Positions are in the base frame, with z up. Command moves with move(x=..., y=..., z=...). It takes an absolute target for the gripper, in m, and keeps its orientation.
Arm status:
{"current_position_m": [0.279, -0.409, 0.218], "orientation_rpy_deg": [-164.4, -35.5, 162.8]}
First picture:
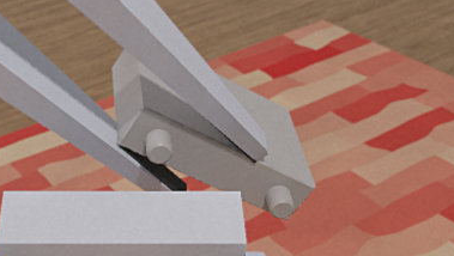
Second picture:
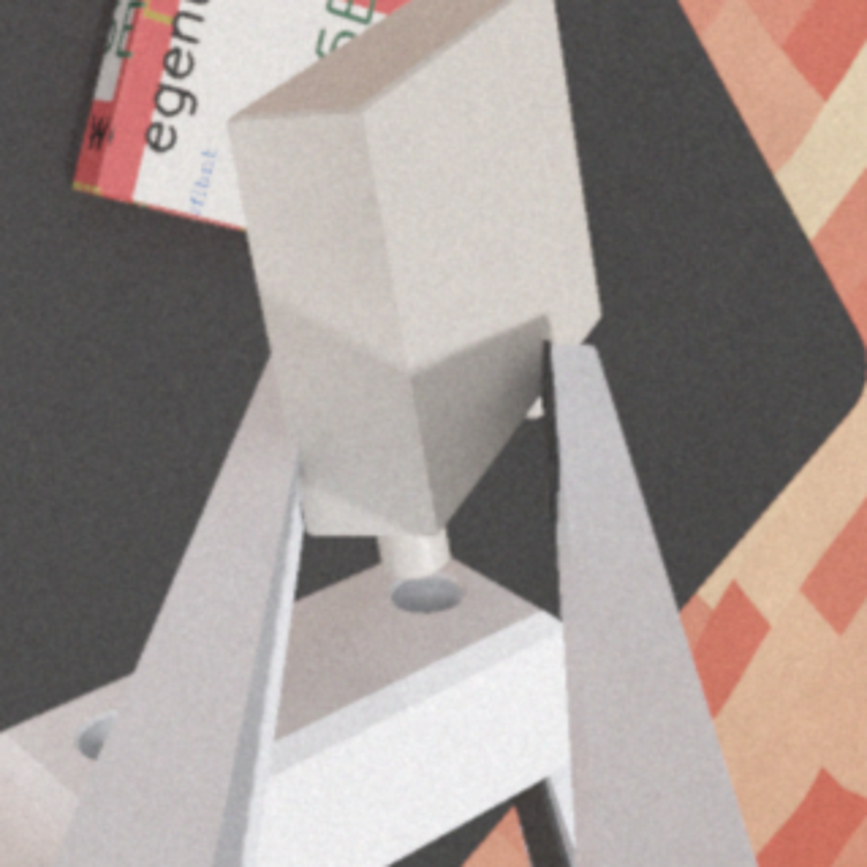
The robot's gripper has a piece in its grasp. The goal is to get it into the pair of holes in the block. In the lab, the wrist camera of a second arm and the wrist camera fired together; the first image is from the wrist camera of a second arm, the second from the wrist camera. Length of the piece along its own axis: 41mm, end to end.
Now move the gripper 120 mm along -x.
move(x=0.159, y=-0.409, z=0.218)
